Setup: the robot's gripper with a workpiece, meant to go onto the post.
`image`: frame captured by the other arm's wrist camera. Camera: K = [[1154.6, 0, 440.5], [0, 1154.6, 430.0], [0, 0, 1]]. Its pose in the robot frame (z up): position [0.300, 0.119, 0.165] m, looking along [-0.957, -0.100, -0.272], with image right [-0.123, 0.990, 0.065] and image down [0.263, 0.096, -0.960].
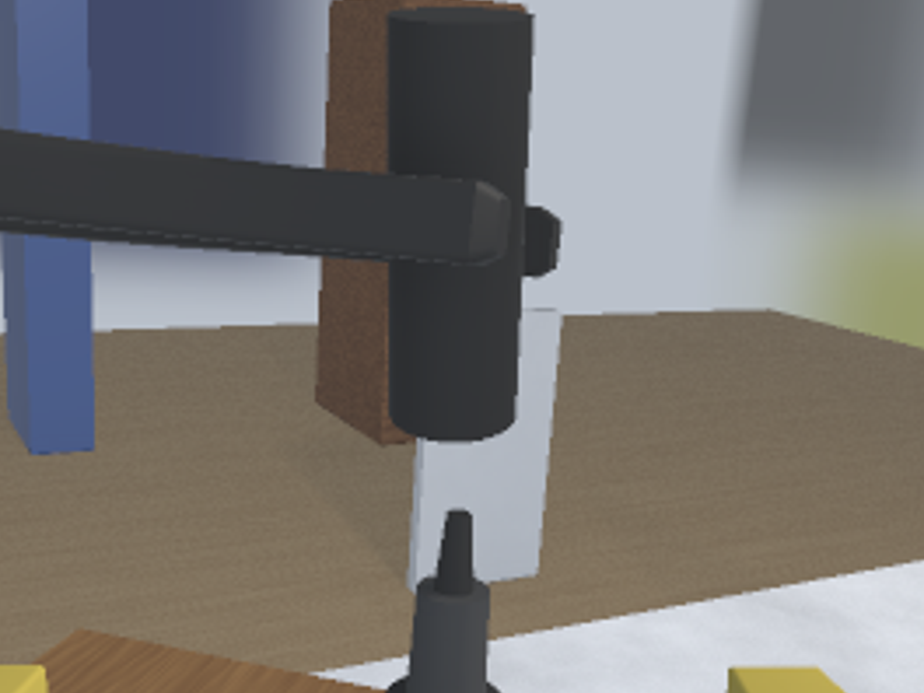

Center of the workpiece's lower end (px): [452, 415]
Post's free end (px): [459, 513]
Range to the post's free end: 13.0 cm
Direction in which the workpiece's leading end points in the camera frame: [-0.01, 0.90, 0.43]
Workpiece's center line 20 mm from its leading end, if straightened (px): [465, 233]
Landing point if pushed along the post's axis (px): [445, 510]
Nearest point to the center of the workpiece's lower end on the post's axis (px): [466, 418]

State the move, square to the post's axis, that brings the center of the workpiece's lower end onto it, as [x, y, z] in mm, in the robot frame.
[0.5, 1.6, 0.0]

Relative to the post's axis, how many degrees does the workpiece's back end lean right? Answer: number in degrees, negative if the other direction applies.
-2.6

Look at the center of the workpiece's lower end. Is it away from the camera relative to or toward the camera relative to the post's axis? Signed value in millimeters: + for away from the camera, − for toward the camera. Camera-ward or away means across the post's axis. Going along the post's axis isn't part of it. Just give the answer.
1

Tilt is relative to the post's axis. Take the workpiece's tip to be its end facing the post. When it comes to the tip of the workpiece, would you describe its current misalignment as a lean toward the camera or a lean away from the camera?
Away

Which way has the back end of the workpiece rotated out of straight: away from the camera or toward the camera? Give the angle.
Toward the camera, 10.0°

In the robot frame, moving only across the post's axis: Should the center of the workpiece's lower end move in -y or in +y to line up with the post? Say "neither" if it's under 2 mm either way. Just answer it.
neither

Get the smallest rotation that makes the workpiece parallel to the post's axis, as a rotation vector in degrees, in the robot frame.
[-2, -10, 0]
